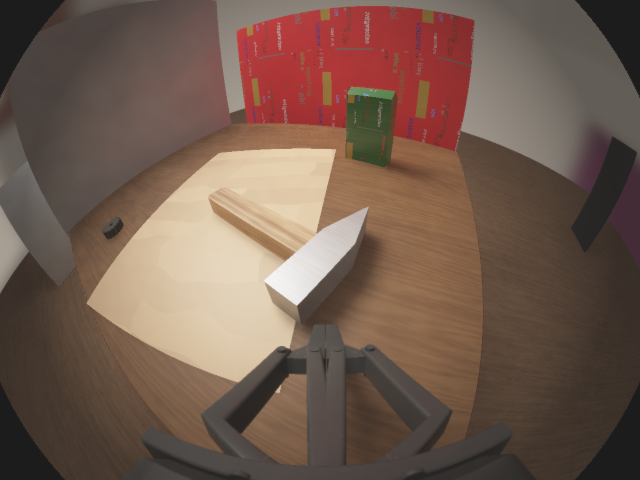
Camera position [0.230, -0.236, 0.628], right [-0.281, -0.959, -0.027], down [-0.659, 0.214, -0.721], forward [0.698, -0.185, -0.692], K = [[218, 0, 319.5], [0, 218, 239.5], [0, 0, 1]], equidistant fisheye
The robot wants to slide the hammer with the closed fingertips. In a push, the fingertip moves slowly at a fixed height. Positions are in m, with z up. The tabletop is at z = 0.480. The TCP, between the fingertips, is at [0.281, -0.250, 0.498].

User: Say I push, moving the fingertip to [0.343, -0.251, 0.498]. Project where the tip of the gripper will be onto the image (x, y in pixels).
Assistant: [302, 260]

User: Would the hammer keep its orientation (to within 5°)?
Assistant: No.
